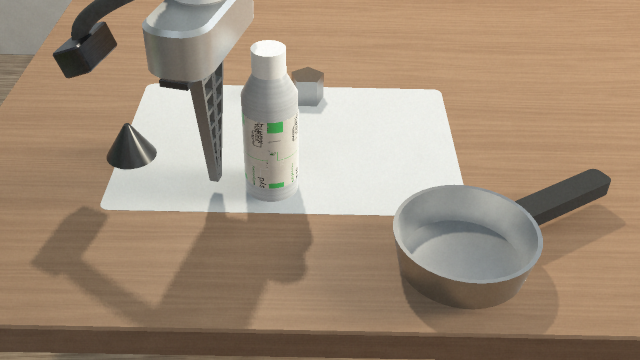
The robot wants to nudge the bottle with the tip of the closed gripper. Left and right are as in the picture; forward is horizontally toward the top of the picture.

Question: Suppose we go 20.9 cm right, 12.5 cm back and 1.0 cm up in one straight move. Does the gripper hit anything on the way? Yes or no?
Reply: Yes
